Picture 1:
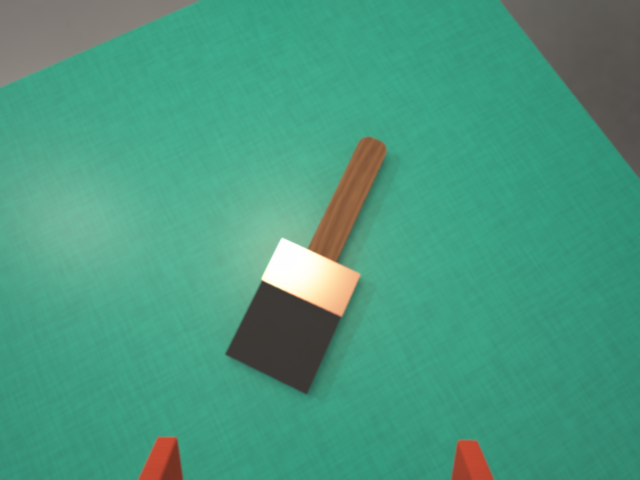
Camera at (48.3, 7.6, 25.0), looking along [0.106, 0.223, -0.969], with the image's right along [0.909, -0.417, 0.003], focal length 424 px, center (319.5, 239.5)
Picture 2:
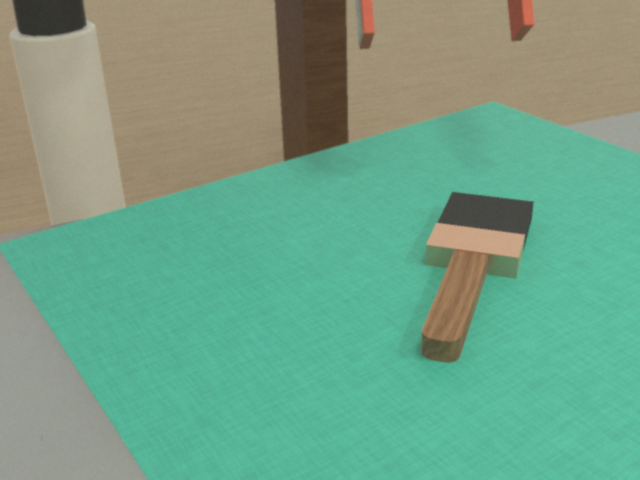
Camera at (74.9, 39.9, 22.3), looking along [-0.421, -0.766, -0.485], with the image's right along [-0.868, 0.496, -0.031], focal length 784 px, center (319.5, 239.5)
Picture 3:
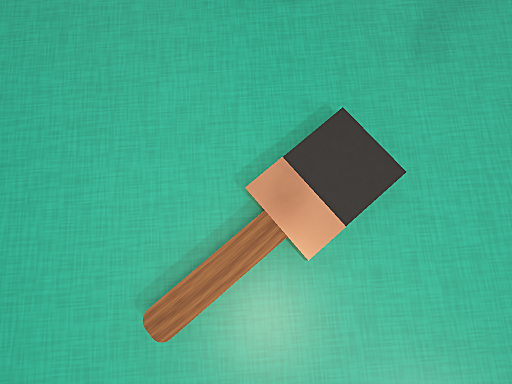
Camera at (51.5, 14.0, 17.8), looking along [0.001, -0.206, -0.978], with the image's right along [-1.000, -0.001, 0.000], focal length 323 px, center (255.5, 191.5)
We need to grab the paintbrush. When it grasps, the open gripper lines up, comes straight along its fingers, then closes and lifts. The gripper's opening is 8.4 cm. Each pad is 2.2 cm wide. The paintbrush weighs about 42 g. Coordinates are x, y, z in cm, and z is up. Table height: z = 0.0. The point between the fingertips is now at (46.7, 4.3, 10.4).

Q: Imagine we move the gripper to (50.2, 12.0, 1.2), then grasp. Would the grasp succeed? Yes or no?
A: Yes

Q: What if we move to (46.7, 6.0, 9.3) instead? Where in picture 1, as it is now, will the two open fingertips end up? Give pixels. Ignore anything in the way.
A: (175, 410) and (418, 413)

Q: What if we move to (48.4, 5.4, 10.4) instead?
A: (220, 408) and (482, 411)
